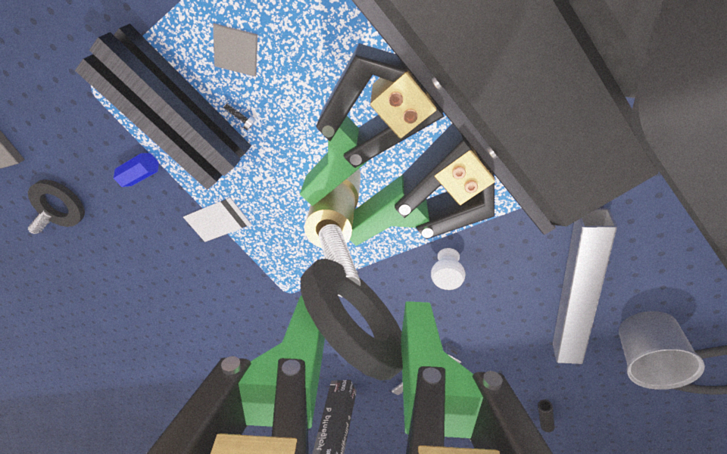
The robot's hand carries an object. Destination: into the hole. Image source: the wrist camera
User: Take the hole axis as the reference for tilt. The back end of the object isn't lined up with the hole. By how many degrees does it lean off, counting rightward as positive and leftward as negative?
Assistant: +15°
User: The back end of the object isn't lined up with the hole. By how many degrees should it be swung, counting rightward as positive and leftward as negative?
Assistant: -15°
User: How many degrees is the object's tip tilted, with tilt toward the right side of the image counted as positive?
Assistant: -15°
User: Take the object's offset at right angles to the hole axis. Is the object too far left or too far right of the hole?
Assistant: right
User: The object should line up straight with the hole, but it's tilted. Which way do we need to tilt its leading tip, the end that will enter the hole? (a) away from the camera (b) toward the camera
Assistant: b
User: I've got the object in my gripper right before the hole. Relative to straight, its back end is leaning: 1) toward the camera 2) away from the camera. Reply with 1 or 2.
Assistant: 1
